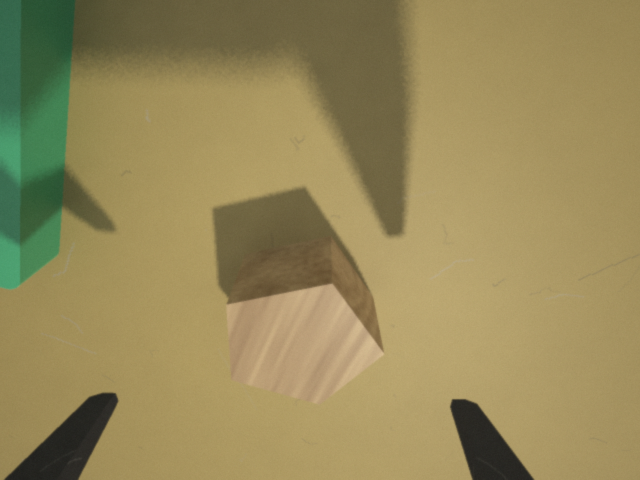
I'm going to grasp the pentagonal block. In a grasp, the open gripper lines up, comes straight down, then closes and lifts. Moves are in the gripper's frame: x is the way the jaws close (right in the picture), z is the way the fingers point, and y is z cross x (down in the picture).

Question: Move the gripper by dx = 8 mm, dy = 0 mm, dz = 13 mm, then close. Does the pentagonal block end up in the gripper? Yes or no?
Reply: No

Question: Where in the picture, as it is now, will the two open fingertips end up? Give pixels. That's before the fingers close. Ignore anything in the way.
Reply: (162, 363) and (465, 368)

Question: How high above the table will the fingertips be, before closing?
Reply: 36 mm

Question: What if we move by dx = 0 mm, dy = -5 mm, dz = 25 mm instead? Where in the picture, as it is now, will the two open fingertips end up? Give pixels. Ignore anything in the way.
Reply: (149, 326) and (431, 331)
